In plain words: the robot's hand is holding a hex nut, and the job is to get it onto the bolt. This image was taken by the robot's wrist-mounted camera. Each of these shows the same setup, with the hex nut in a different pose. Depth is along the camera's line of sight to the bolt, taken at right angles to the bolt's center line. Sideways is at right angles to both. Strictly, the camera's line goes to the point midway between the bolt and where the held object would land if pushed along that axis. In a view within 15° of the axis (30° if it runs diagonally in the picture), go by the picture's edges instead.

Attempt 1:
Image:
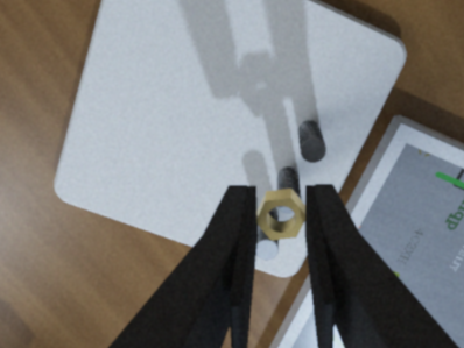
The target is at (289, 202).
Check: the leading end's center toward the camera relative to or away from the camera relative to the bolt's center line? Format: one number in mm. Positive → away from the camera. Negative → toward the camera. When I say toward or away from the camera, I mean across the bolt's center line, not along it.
0
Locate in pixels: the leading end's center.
(281, 208)
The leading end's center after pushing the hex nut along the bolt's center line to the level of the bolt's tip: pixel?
(281, 202)

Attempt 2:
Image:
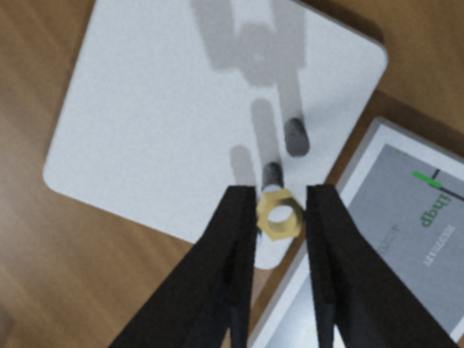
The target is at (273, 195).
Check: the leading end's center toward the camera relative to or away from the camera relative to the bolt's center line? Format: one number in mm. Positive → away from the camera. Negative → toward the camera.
0
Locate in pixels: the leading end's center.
(278, 209)
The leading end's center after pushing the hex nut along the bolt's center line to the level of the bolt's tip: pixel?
(277, 193)

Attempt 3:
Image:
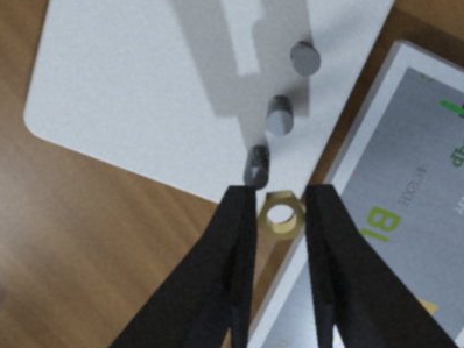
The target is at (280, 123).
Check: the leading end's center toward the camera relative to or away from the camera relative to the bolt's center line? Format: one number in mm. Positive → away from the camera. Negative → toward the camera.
20
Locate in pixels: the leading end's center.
(281, 210)
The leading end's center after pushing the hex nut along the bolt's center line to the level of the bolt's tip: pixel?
(281, 209)

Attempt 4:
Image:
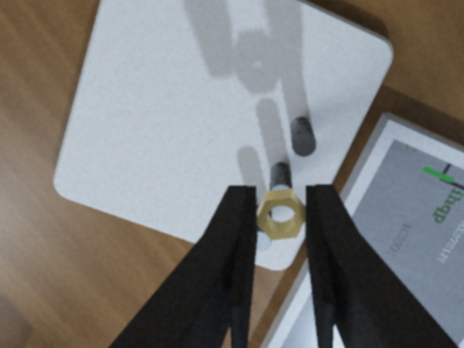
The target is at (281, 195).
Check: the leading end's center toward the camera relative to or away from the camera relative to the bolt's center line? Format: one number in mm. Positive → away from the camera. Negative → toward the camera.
0
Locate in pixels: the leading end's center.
(281, 208)
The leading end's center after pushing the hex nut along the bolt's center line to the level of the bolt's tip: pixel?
(281, 195)

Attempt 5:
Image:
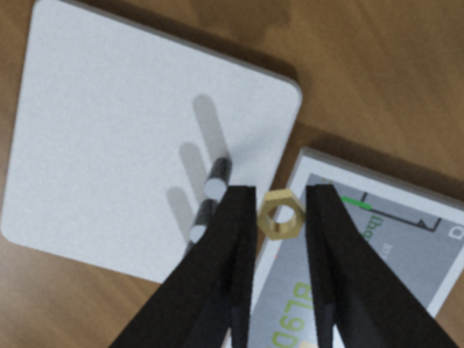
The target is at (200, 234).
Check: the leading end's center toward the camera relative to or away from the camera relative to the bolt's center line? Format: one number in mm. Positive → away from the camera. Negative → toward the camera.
-17
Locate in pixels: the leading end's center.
(280, 209)
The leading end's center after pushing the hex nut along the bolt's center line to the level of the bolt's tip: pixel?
(280, 188)

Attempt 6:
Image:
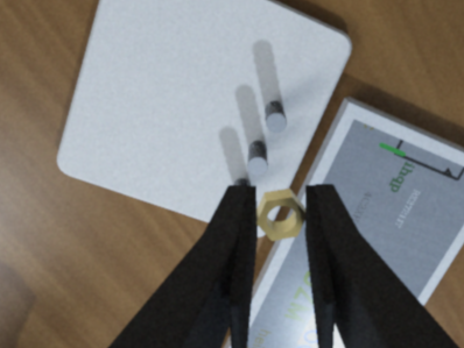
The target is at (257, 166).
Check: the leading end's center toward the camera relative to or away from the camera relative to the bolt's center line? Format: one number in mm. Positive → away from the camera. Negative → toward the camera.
0
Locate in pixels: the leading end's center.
(279, 209)
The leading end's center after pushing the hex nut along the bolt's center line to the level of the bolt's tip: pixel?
(275, 166)

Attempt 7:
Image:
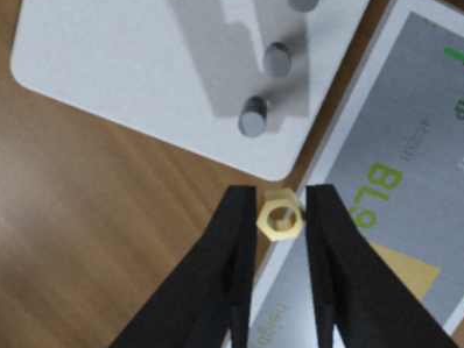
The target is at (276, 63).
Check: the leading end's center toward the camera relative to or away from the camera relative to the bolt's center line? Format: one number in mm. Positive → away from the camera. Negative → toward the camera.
32
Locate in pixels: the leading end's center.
(279, 208)
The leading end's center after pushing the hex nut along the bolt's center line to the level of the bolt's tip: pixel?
(279, 207)

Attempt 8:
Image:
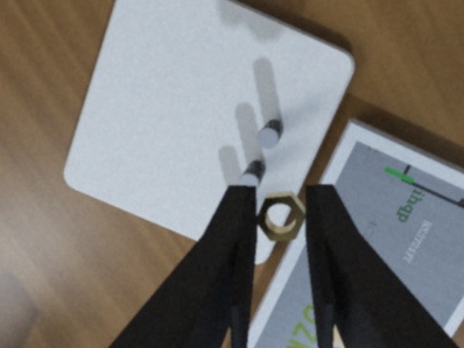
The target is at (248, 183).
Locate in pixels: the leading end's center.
(282, 212)
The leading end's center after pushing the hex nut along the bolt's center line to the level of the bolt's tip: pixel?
(289, 186)
